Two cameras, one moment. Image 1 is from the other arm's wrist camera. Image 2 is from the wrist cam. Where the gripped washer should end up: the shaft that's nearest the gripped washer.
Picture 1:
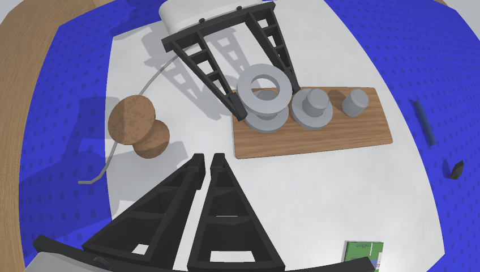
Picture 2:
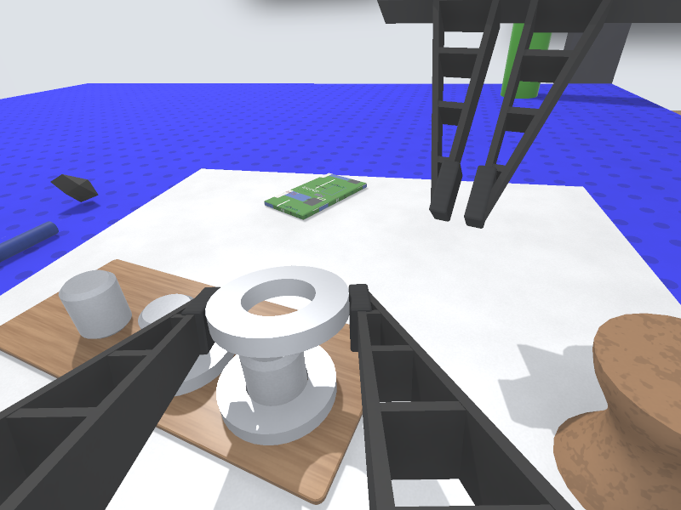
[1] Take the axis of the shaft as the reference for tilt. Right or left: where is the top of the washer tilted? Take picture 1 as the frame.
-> right
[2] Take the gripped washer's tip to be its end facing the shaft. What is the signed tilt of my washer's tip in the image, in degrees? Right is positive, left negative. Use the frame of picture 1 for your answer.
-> -7°
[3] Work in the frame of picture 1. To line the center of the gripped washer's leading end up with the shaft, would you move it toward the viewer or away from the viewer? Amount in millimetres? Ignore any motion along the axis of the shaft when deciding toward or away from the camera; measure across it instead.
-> Away, 2 mm
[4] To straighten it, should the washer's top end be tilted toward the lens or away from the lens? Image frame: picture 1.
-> Away from the lens, 6 degrees.
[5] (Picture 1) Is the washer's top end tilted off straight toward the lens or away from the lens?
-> Toward the lens, 6 degrees.
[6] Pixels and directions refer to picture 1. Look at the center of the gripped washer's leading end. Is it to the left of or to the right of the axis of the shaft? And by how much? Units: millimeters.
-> Left, 5 mm
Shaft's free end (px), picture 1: (268, 98)
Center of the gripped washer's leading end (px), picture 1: (263, 90)
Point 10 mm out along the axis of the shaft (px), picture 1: (270, 92)
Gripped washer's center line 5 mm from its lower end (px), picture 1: (265, 87)
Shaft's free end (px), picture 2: (270, 341)
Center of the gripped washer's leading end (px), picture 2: (281, 313)
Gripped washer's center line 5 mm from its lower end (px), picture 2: (279, 299)
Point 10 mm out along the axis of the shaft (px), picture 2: (265, 318)
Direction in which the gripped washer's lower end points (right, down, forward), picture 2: [0.06, 0.92, 0.40]
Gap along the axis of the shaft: 13 mm
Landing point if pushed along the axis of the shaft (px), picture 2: (286, 345)
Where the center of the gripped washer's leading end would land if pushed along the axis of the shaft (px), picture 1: (261, 99)
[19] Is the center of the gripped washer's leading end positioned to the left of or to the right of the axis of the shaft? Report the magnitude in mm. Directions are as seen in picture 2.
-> Right, 5 mm
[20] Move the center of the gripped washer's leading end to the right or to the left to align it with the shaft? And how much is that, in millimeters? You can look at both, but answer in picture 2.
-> Left, 5 mm
